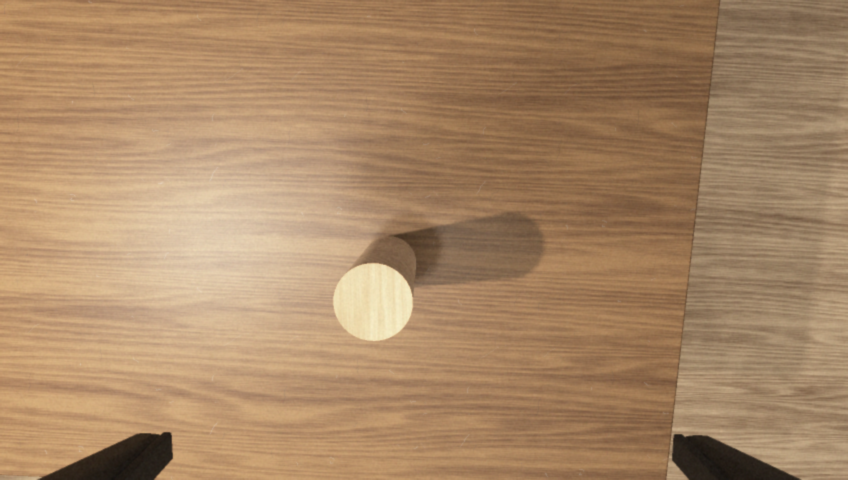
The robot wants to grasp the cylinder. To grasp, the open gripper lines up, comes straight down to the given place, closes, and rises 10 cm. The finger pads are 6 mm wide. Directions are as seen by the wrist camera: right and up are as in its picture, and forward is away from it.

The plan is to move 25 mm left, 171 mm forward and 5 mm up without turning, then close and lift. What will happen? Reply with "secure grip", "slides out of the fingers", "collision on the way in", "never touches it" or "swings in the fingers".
secure grip

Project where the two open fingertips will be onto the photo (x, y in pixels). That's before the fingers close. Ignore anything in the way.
(283, 306) and (468, 307)

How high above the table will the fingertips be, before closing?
100 mm
